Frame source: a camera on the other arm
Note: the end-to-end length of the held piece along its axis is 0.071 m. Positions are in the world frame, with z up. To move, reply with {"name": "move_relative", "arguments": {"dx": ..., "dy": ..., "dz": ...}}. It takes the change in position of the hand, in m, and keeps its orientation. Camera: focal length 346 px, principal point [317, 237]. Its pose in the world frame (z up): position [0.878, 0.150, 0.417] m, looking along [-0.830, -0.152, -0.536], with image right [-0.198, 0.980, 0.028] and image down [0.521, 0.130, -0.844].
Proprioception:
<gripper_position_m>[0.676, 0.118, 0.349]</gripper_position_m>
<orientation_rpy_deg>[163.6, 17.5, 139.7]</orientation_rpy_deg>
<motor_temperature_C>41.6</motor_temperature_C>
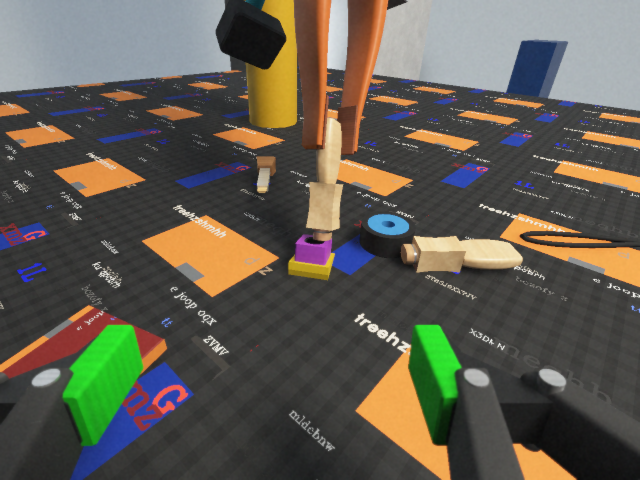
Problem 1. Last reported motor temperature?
41.6 C
